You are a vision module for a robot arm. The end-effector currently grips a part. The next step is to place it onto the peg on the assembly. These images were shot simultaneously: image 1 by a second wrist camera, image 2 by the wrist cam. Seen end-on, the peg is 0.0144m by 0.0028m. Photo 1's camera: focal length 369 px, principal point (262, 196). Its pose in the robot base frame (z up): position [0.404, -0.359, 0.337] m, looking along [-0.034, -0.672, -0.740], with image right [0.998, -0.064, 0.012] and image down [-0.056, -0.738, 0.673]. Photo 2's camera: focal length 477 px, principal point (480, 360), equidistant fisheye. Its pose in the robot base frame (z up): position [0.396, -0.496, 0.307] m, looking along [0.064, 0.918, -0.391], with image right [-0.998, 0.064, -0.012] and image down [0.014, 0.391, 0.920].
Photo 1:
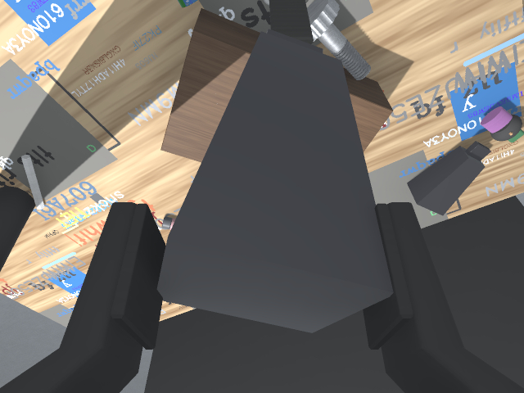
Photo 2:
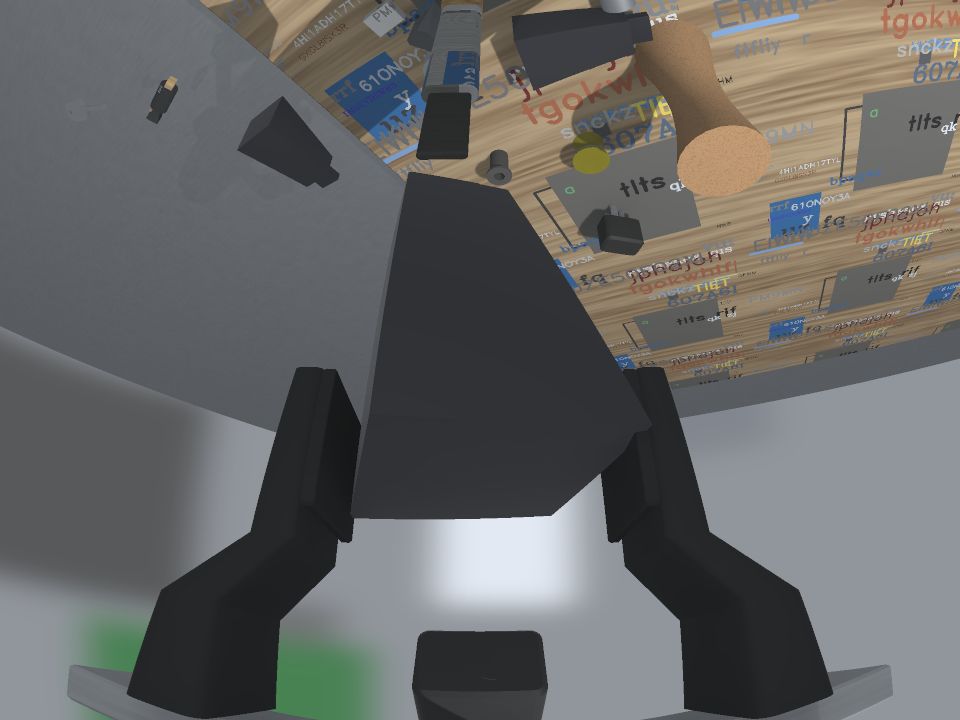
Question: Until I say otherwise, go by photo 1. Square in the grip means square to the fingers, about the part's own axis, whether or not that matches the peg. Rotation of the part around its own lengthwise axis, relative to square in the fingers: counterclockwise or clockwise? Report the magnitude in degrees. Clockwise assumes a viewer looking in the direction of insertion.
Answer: Clockwise, 17°
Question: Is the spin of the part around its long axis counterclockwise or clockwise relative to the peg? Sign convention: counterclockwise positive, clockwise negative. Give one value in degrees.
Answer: -18
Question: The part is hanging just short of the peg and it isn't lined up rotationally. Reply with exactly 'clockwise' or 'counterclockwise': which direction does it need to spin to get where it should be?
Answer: counterclockwise
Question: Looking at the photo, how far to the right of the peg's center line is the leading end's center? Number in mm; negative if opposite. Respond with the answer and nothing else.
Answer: -0.3
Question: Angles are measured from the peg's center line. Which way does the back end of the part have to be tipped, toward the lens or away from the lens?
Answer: Toward the lens
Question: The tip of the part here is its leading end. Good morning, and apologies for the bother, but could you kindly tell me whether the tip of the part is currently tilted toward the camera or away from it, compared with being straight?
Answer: Toward
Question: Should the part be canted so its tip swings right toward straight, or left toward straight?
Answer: Left
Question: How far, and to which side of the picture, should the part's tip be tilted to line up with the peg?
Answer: 9° to the left
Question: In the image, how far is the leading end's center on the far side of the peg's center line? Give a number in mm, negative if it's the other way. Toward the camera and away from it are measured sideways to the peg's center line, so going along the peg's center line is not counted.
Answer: -3.4
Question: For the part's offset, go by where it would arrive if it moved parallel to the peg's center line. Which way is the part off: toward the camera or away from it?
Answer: Toward the camera, 3.4 mm.
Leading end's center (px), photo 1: (292, 47)
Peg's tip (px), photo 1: (292, 42)
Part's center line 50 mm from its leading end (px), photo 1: (274, 172)
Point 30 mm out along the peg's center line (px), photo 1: (299, 93)
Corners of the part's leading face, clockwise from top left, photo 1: (268, 27), (323, 48), (314, 65), (261, 46)
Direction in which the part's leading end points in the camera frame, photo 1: [0.13, -0.83, 0.54]
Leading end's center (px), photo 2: (443, 187)
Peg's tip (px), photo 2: (441, 156)
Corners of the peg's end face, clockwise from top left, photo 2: (418, 155), (464, 154), (465, 158), (418, 159)
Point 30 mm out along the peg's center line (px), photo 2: (432, 230)
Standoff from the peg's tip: 9.9 mm
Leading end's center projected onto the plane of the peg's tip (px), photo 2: (445, 166)
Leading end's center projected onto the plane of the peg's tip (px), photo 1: (290, 32)
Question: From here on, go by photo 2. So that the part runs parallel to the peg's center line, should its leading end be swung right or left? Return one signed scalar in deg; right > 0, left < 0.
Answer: 7
